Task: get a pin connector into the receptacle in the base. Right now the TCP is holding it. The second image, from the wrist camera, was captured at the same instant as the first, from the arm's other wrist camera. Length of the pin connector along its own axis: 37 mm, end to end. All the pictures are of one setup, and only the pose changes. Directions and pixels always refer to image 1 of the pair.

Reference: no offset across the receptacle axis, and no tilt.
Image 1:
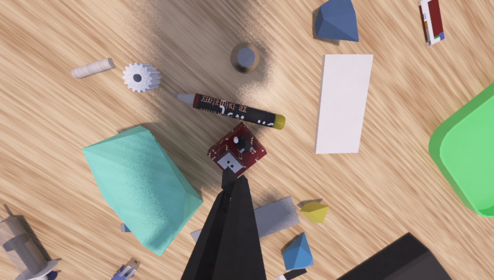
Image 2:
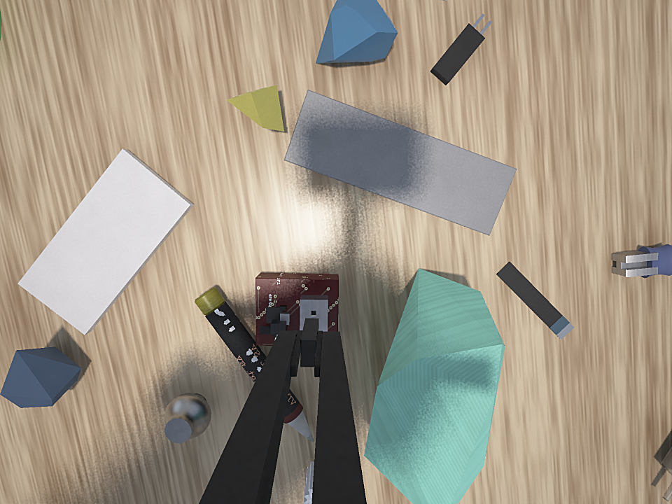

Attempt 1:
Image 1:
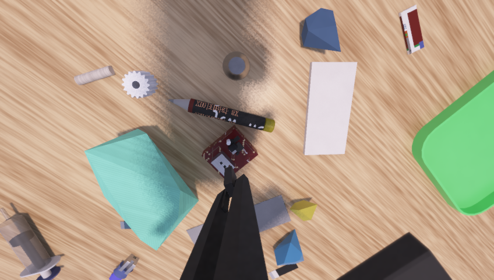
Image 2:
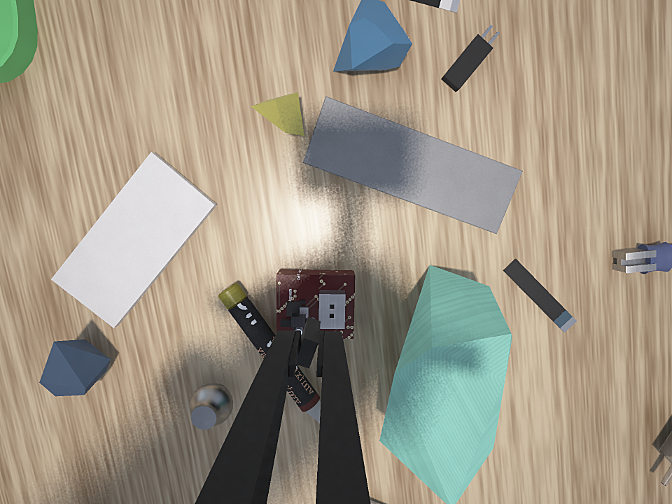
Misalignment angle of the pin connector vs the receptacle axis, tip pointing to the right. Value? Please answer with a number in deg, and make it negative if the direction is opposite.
0
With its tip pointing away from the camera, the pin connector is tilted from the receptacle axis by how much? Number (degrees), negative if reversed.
0
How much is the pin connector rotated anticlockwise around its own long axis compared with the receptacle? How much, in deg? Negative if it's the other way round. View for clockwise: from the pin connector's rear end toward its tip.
-19
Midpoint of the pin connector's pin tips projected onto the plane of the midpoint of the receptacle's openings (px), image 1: (230, 158)
